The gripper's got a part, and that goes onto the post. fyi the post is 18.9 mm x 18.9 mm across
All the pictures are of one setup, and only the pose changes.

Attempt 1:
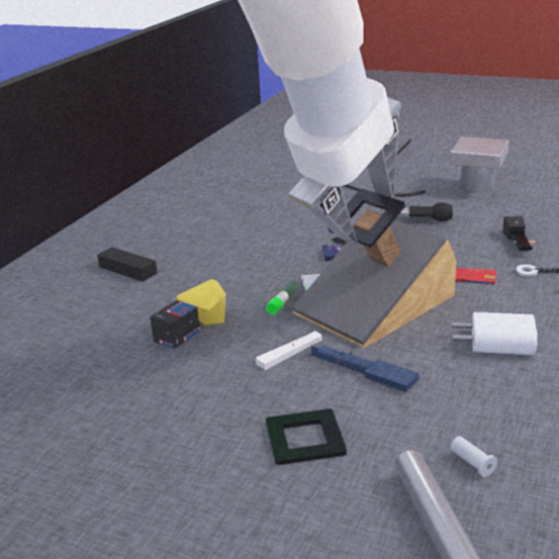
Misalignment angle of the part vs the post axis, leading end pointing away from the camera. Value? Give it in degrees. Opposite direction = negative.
0
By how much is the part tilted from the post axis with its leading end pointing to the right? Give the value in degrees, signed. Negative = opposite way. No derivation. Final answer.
0
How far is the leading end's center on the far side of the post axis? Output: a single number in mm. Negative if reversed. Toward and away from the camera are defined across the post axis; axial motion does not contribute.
+2.3
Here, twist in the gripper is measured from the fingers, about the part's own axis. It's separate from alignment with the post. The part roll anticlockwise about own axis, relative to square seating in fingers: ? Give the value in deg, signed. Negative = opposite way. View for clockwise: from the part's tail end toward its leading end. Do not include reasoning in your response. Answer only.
0
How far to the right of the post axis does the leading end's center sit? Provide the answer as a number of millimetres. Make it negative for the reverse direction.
-1.1
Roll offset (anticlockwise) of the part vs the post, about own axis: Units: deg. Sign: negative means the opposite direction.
0
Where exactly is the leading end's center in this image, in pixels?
(366, 218)

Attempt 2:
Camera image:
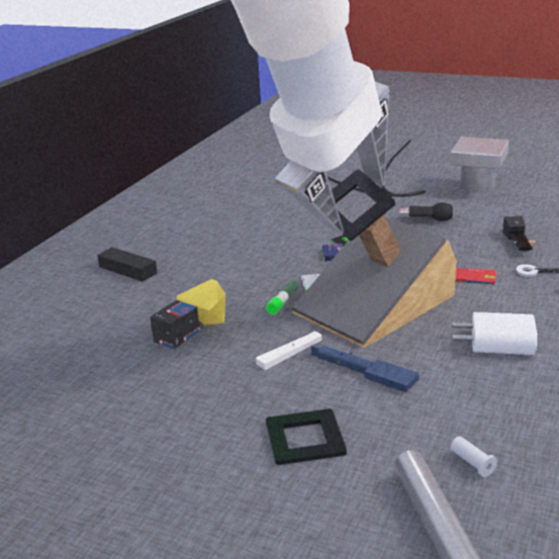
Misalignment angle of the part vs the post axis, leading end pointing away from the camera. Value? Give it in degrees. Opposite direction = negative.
+13
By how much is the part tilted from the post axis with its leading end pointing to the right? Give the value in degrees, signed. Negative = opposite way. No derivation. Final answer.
-3
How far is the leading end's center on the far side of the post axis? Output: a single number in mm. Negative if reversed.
+5.8
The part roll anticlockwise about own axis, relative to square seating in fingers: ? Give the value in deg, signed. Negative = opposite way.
-15
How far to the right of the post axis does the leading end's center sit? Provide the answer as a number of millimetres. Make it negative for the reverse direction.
-5.3
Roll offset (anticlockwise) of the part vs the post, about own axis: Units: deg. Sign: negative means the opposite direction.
-15
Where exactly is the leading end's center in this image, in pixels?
(355, 205)
